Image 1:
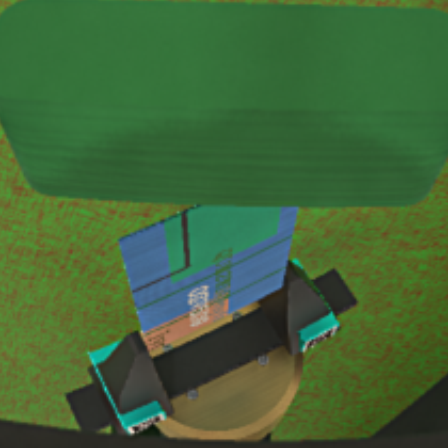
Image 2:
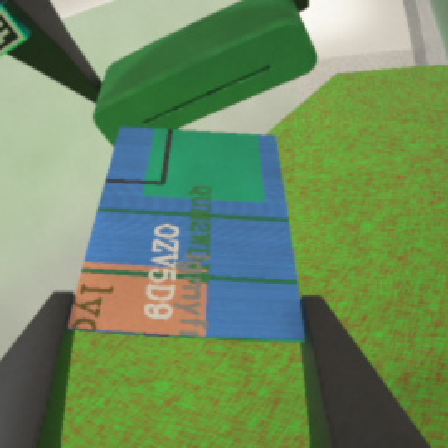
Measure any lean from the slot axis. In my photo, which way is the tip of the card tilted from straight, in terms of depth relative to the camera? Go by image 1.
Away from the camera
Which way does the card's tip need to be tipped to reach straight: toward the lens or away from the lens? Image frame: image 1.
Toward the lens, by 4°.
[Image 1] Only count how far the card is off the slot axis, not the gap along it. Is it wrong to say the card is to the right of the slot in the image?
Yes
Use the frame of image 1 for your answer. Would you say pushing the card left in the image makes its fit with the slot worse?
Yes
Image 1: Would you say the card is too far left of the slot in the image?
Yes
